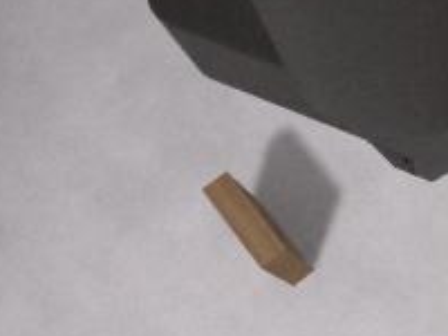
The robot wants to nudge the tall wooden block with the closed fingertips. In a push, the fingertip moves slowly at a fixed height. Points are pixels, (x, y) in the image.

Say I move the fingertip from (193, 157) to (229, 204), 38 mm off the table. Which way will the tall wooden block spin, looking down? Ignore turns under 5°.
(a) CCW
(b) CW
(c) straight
c
